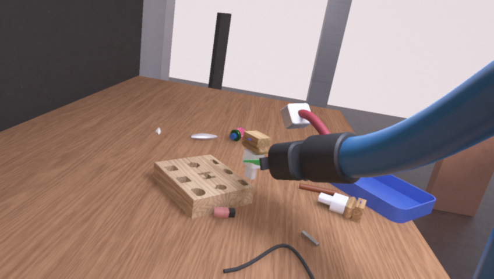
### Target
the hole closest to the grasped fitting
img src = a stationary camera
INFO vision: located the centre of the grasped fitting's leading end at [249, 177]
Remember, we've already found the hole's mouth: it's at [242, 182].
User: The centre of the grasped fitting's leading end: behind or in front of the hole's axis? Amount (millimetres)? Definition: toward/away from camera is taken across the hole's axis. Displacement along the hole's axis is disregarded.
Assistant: Unclear from this view: somewhere between 4 mm in front and 13 mm behind. I'd look again from closer, or from another side.
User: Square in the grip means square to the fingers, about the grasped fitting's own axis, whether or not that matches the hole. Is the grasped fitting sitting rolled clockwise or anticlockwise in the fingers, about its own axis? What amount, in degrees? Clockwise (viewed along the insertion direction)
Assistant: Unclear from this view: somewhere between 34° clockwise and 6° anticlockwise. A closer look or another angle would help.
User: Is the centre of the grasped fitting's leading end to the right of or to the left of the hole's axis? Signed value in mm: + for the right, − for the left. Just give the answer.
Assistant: 10
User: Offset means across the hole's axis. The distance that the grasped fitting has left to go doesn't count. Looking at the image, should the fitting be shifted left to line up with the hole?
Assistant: Yes
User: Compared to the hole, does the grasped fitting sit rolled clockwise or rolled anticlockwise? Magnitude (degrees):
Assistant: Hard to tell from this view: probably between 7° clockwise and 33° anticlockwise. A closer look or another angle would help.
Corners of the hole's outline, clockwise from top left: [236, 180], [241, 179], [249, 184], [243, 186]
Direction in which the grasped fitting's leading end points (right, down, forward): [-0.18, 0.94, 0.29]
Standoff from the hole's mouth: 8 mm
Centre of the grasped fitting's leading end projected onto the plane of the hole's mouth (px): [248, 181]
